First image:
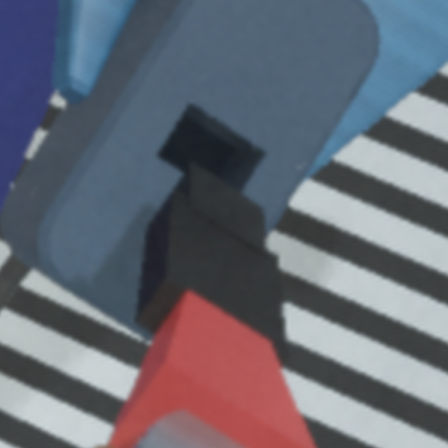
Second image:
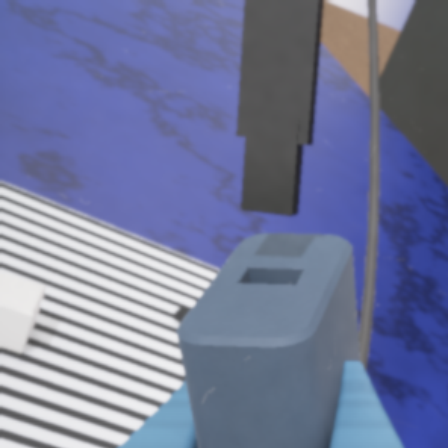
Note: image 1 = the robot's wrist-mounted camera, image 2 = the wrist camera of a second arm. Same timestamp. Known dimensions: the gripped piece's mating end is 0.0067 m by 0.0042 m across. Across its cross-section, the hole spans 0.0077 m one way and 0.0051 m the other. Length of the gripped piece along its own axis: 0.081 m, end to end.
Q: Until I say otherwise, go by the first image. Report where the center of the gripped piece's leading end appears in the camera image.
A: [212, 205]
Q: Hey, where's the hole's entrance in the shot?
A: [211, 154]
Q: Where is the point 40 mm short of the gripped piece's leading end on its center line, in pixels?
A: [211, 402]
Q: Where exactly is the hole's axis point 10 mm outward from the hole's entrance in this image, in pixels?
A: [245, 161]
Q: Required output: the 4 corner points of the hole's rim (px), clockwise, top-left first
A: [190, 102], [266, 153], [232, 206], [156, 155]
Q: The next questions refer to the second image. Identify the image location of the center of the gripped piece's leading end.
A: [270, 212]
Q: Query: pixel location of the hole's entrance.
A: [271, 275]
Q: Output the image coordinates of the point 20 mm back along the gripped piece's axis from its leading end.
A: [280, 56]
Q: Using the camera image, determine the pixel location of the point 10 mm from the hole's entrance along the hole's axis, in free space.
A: [262, 204]
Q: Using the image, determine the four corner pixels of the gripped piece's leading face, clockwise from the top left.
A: [240, 210], [249, 208], [298, 215], [291, 216]
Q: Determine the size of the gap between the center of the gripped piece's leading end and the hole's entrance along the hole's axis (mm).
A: 7.3 mm
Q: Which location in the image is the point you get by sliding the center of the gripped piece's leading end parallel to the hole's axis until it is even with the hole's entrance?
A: [276, 263]
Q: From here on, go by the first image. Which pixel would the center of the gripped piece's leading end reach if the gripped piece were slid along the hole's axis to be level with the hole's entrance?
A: [189, 198]
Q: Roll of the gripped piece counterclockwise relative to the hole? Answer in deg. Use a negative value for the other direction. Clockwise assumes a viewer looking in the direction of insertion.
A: +1.0
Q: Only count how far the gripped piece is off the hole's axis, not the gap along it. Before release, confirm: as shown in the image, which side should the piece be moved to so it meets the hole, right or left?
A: Right
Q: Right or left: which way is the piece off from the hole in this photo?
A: It's off to the left.
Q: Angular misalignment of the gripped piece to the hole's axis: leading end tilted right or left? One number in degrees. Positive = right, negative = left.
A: +14.6
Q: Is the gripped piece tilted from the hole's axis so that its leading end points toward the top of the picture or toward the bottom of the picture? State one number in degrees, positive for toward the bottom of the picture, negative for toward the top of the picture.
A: -11.8
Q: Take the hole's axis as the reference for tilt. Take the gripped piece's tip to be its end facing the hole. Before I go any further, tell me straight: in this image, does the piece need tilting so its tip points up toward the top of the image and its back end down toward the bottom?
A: No
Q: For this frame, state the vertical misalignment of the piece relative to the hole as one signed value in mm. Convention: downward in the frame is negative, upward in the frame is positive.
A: -3.5 mm
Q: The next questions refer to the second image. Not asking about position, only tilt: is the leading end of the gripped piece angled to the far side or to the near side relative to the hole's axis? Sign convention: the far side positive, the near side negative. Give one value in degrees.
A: -15.8
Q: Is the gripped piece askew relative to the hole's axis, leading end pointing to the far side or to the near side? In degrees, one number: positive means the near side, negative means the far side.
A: +15.8
